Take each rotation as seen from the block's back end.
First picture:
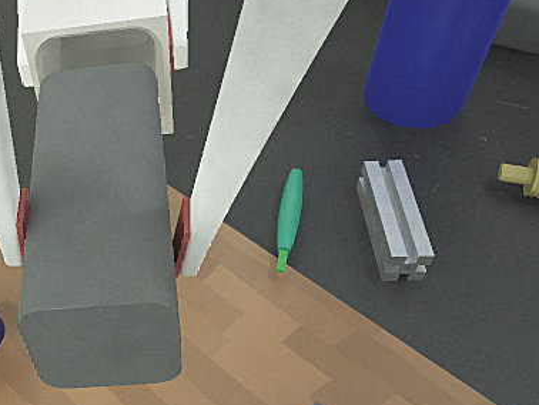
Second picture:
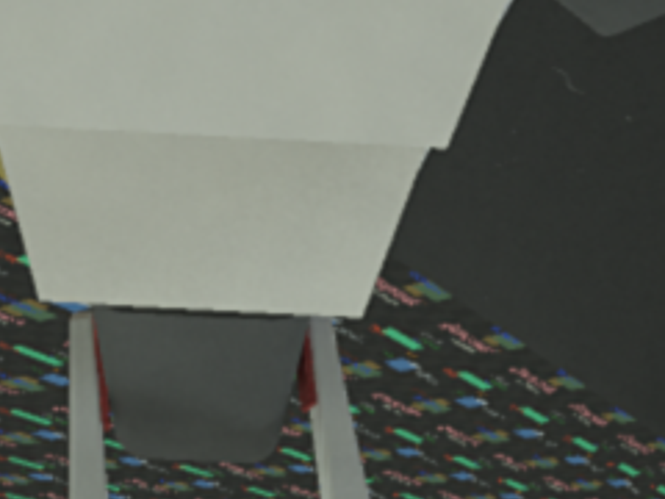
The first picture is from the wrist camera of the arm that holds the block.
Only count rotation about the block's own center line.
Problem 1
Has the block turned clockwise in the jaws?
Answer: no
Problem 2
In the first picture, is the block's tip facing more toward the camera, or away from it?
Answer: away
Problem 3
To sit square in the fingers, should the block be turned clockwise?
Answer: yes
